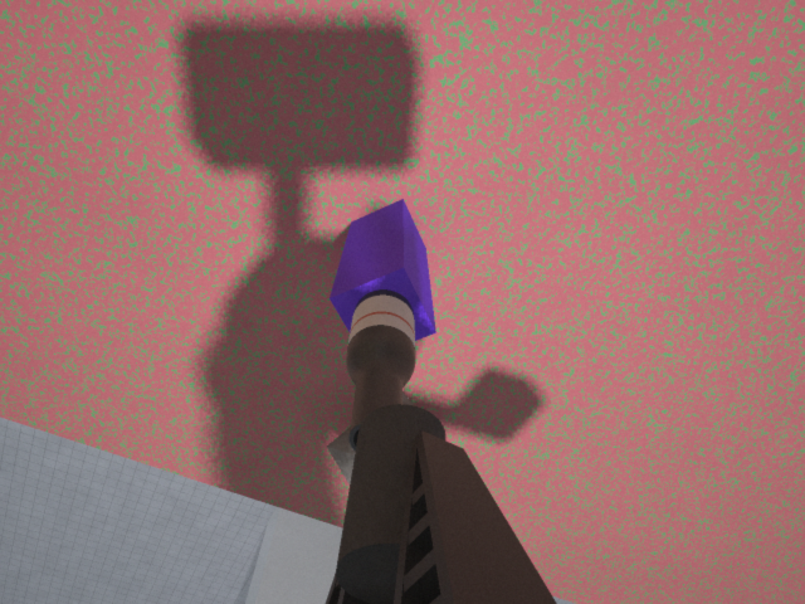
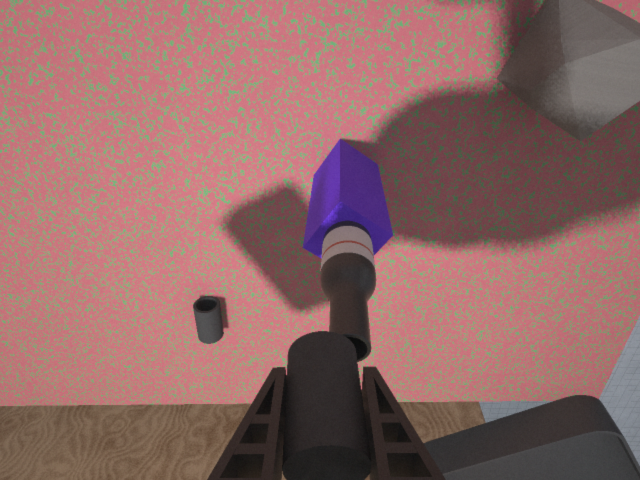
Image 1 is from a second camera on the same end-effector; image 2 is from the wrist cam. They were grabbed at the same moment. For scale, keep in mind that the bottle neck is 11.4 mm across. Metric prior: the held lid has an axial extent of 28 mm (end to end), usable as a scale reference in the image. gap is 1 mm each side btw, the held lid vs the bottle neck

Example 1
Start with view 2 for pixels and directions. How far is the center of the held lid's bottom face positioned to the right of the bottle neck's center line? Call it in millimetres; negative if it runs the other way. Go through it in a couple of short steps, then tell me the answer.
Leading end at (321, 354), bottle neck at (349, 349)
Gap along the axis ≈ 3.9 mm
Pushed straight on, it lands at (322, 342)
Its miss has a component of 27.3 px to the left
Scale that way ≈ 3.78 px/mm
Offset = 27.3 / 3.78 = 7.2 mm
Final answer: -7.2
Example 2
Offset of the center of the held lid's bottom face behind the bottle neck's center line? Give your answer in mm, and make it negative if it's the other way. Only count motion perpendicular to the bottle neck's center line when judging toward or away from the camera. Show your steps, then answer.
View 2: leading end at (321, 354), bottle neck at (349, 349)
View 1: leading end at (402, 435), bottle neck at (375, 440)
Let g be the gap along the axis, d the offset away from view 2's camera, and s the offset to the right in view 2
s ≈ -7.2 mm
In view 2 it looks 1.2 mm out along the axis: 0.75 g + 0.66 d + 0.03 s = 1.2
In view 1 it looks -1.2 mm out along the axis: 0.7 g - 0.32 d + 0.64 s = -1.2
Solving: g = 3.8 mm, d = -2.2 mm
Final answer: -2.2
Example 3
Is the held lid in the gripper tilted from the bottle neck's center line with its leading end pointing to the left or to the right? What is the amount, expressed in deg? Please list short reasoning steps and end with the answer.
Leading end at (321, 354)
20 mm back along its center line: (325, 429)
If it were straight, that would be at (317, 429)
The difference has a component of 7.3 px to the right
At about 4.73 px/mm, that's 7.3 / 4.73 = 1.5 mm
Its rear end leans asin(1.5 / 20) = 4° that way, so its leading end points to the left
Final answer: Left, 4 deg
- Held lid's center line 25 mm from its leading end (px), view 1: (394, 557)
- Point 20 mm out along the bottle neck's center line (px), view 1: (370, 523)
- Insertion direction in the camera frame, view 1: [0.00, -0.47, 0.88]
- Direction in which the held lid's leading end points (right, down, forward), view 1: [0.05, -0.52, 0.85]
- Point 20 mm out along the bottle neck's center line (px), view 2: (351, 419)
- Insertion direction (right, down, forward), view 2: [0.05, -0.54, 0.84]
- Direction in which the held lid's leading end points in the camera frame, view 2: [-0.03, -0.54, 0.84]
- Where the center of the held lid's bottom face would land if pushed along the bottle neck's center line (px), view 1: (402, 422)
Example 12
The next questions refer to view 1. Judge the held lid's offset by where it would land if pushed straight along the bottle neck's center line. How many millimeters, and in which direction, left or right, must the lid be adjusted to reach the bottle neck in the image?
5.4 mm, left
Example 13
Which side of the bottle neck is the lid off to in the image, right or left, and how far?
Right, 5.4 mm
